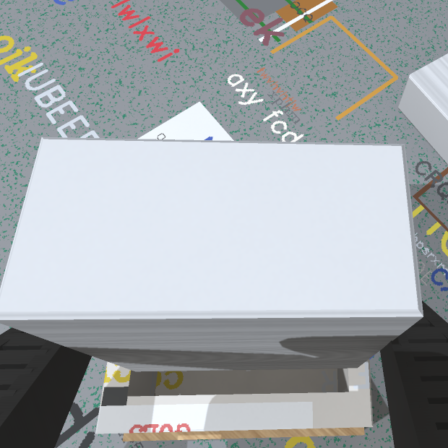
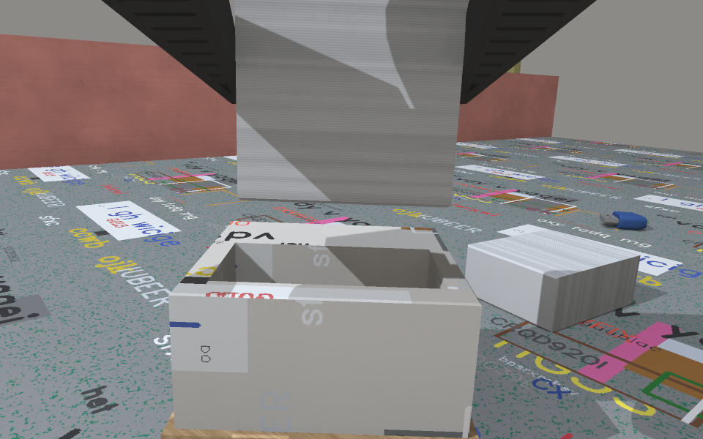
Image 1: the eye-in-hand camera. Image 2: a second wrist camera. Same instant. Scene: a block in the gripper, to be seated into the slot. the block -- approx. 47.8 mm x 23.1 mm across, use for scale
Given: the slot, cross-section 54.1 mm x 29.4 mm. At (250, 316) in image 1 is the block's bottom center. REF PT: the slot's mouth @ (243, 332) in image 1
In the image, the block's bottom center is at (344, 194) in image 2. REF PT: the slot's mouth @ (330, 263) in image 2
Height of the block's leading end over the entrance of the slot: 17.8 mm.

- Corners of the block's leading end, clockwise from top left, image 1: (153, 269), (349, 269), (353, 365), (140, 368)
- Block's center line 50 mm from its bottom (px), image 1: (229, 247)
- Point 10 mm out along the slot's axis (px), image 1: (240, 325)
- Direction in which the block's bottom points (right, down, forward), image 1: [-0.08, 0.45, 0.89]
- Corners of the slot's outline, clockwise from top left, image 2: (235, 242), (429, 249), (448, 289), (207, 280)
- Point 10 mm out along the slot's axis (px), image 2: (331, 225)
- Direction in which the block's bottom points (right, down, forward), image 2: [-0.04, 0.97, 0.23]
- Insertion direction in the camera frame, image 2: [-0.04, 0.97, 0.23]
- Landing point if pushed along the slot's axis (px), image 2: (342, 262)
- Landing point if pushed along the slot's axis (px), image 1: (254, 329)

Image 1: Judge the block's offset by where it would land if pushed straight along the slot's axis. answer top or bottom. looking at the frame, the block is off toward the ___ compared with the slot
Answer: top

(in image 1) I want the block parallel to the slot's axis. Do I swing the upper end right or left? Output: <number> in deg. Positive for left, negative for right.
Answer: 0.0

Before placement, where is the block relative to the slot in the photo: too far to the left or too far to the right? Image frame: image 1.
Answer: It's too far to the right.

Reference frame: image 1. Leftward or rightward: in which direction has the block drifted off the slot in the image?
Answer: Rightward

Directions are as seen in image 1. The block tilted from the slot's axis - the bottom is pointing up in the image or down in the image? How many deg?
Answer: 0.0 degrees

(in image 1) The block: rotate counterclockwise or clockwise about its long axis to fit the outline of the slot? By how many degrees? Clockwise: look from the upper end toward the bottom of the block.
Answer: 0.0 degrees

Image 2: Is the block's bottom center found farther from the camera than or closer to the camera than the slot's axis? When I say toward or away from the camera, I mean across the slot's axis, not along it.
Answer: Farther
